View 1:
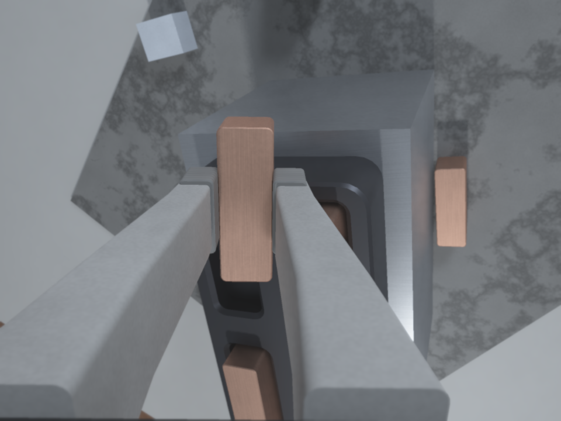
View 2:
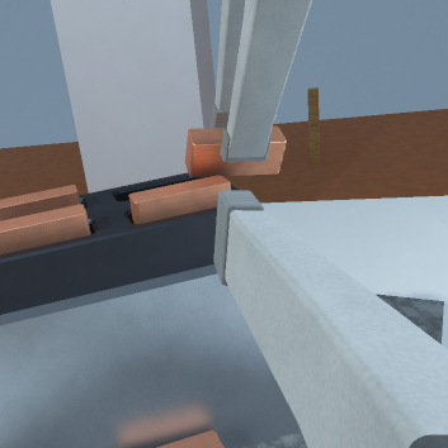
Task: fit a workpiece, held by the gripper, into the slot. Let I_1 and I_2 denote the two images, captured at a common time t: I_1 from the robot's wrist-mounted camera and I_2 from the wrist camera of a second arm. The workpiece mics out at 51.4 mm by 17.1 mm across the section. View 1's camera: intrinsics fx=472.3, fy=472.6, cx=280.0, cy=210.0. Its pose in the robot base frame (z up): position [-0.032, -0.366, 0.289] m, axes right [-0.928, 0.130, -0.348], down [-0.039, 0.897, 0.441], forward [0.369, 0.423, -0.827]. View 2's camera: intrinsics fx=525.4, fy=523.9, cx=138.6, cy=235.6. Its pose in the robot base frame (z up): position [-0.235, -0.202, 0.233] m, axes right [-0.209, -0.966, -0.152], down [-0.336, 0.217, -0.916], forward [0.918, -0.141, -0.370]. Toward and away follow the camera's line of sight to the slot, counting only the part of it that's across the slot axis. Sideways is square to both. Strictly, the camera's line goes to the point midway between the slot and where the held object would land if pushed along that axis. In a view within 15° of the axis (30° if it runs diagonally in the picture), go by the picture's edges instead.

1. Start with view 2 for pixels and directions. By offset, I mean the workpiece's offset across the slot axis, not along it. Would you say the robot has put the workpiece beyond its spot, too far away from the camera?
No
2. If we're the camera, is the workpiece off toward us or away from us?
toward us
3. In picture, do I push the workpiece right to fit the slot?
No
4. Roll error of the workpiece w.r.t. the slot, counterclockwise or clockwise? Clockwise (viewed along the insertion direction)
clockwise
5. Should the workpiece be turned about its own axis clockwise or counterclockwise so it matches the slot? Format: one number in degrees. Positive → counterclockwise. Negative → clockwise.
7
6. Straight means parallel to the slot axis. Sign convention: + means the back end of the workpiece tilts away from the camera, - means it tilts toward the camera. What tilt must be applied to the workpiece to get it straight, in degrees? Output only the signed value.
+19
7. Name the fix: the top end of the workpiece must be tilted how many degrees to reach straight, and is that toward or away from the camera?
19 degrees away from the camera
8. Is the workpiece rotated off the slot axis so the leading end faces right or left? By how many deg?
11° left
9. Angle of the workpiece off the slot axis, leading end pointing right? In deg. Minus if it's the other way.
-11
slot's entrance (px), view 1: [228, 260]
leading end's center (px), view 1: [249, 189]
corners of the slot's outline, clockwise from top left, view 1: [192, 199], [240, 201], [261, 316], [218, 311]
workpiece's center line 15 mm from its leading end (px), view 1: [246, 203]
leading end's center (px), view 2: [231, 167]
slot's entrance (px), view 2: [161, 186]
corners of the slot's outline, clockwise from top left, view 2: [113, 191], [200, 173], [211, 181], [119, 201]
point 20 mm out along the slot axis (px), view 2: [157, 154]
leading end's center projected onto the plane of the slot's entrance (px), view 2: [232, 182]
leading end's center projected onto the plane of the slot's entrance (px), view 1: [259, 179]
